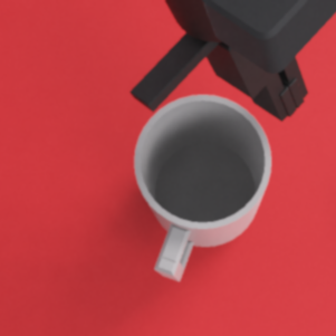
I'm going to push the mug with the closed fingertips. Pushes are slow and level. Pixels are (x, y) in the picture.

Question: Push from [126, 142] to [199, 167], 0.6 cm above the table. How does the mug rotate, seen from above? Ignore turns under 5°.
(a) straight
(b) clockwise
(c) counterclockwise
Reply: b
